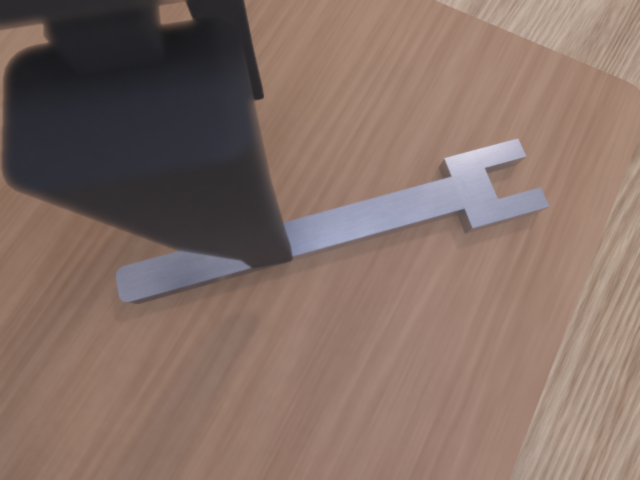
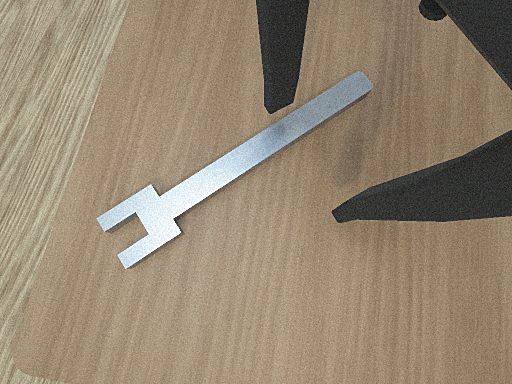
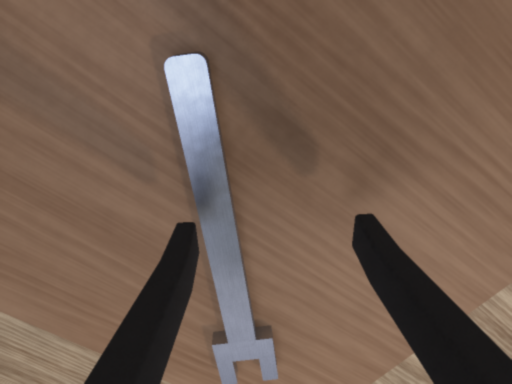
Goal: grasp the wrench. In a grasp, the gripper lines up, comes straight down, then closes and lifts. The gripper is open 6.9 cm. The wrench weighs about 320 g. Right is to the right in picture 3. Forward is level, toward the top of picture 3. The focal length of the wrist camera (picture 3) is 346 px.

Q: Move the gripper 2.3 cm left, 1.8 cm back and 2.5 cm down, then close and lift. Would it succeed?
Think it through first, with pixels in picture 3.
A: Open fingertips: (161, 240) and (291, 234)
Their height above the table: 0.7 cm
Way in: clear.
The fingers overlap it by 0.3 cm from their tips.
Width at the pads: 1.7 cm
Once gripped, the pads press on it head-on.
Weight: about 320 g
Center of mass: (228, 268), 2.2 cm horizontally from the middle of where it's gripped
The pads can hold that.
Answer: Yes.

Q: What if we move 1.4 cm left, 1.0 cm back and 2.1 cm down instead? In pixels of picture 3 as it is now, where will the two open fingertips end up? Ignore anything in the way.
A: (175, 231) and (311, 225)

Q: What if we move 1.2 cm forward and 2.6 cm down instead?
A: (201, 187) and (341, 181)
